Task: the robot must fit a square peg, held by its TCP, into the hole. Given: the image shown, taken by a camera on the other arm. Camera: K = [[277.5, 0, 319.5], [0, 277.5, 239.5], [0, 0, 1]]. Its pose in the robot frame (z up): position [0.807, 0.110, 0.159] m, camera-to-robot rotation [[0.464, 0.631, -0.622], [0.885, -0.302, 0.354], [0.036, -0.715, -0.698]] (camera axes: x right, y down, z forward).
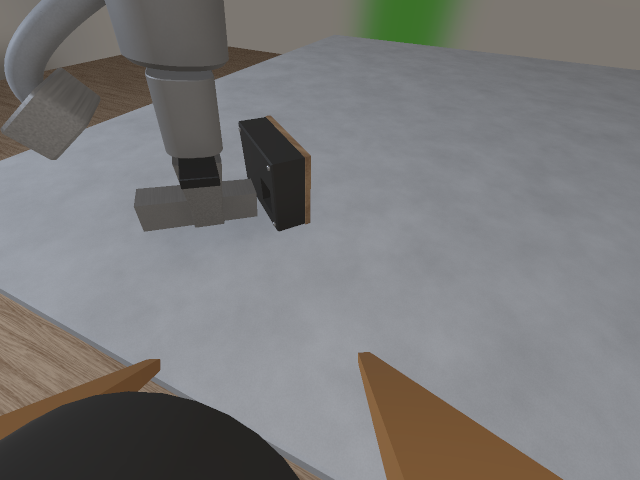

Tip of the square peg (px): (254, 197)
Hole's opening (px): (266, 195)
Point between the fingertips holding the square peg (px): (207, 209)
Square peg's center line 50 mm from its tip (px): (193, 204)
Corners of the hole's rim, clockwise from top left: (260, 176), (269, 190), (272, 213), (263, 199)
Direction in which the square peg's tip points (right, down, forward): [0.92, -0.17, 0.34]
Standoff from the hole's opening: 0.0105 m
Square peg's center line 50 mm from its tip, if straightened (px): (195, 212)
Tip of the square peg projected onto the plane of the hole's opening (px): (265, 194)

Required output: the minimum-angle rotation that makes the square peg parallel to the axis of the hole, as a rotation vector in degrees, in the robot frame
[5, 0, 6]

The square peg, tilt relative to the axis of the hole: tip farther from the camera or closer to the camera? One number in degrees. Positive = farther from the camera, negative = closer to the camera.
-2

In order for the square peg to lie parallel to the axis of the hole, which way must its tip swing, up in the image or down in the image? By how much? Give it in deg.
Up, 8 degrees

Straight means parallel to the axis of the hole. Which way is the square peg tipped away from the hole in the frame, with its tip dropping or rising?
dropping

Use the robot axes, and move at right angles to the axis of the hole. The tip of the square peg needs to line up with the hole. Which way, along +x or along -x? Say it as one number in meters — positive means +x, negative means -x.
0.0028

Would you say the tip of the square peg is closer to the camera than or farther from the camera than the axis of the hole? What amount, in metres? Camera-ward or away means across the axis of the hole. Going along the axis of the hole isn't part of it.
Hard to tell from this view: probably between 0.0010 m closer and 0.0160 m farther. A closer look or another angle would help.

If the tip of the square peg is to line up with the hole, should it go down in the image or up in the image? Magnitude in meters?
Down, 0.0008 m

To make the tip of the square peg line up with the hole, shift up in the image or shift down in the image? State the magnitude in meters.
Down, 0.0008 m

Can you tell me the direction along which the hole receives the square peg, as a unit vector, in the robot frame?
[0.00, 1.00, 0.00]

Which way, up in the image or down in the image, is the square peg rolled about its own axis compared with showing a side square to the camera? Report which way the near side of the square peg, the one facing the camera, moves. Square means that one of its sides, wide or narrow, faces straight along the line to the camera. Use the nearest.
Down
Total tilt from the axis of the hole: 8 degrees
